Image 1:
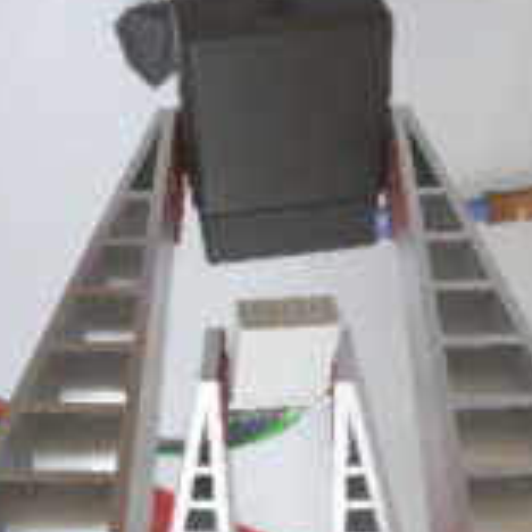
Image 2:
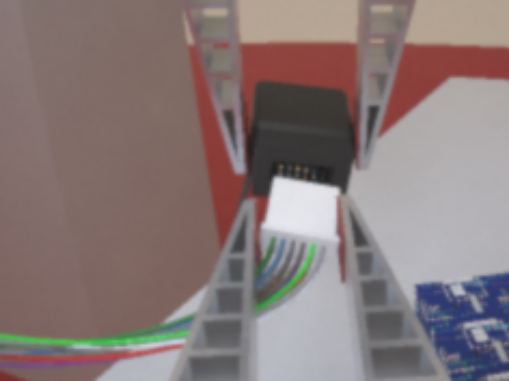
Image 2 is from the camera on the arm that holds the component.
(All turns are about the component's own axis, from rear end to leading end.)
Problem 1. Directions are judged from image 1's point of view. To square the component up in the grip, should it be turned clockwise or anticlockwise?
clockwise

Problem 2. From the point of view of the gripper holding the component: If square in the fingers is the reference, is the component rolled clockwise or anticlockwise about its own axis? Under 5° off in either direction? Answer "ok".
clockwise

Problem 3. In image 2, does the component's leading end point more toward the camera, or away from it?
away

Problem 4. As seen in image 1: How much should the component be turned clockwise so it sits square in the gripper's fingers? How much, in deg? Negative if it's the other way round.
+11.2

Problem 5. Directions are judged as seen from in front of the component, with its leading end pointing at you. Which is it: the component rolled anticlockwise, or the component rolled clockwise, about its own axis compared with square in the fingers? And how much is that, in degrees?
11.2° anticlockwise
